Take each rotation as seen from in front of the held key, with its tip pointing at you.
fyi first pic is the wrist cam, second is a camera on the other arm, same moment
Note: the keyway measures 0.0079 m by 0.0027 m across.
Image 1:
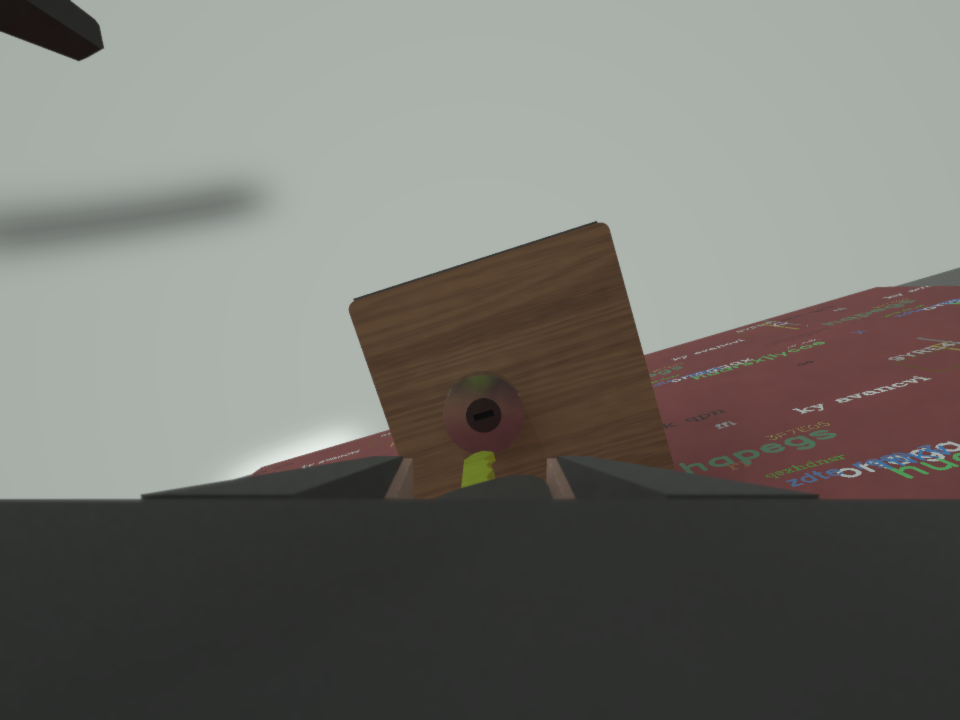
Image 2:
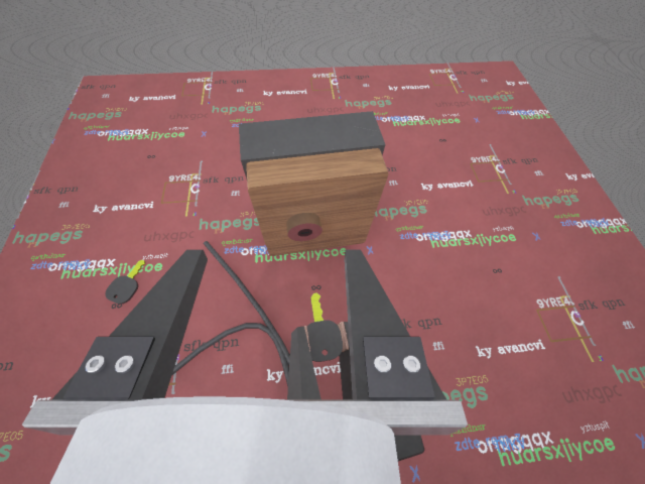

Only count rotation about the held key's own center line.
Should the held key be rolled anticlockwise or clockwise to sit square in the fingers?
Anticlockwise
